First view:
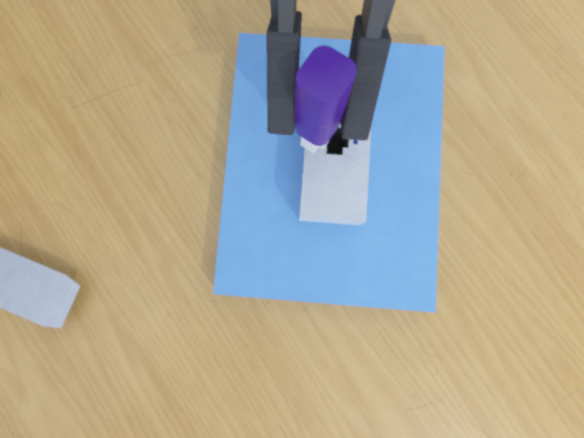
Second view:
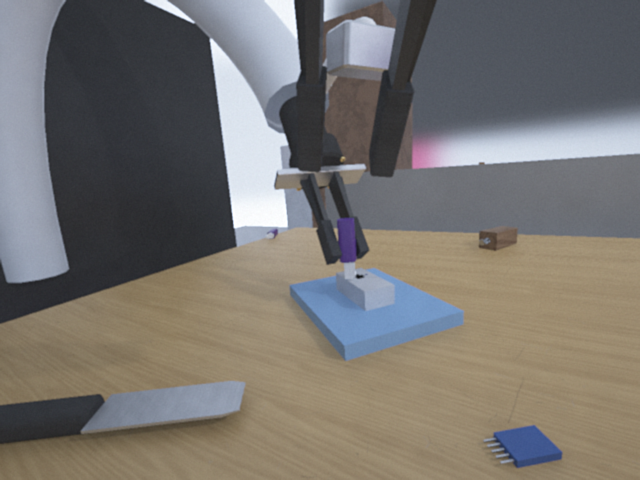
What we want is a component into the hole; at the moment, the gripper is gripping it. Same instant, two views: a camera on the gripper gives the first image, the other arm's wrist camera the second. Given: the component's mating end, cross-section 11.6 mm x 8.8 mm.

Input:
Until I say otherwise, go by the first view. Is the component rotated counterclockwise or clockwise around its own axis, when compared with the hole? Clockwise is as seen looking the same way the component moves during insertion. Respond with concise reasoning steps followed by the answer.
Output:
Across its lower end, its midline runs from (306, 133) to (323, 144)
Matched to the hole, that would run from (304, 137) to (325, 139)
So it's rolled about 30° clockwise
=> clockwise

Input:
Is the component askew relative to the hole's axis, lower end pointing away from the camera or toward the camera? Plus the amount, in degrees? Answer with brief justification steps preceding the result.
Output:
If it were straight, the component would be seen about 19° from end-on
It's seen about 20° from end-on
Its upper end leans 20 - 19 = 1° away from the camera, so its lower end points toward the camera
=> 1° toward
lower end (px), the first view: (314, 138)
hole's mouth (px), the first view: (335, 140)
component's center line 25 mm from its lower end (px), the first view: (319, 113)
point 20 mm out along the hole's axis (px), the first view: (341, 123)
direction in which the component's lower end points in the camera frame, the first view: [0.01, 0.14, 0.99]
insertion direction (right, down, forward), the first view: [0.02, 0.11, 0.99]
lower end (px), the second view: (349, 277)
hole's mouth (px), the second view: (358, 276)
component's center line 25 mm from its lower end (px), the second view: (347, 249)
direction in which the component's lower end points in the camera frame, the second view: [0.08, 0.98, 0.18]
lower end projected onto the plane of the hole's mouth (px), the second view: (349, 278)
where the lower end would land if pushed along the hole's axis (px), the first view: (314, 139)
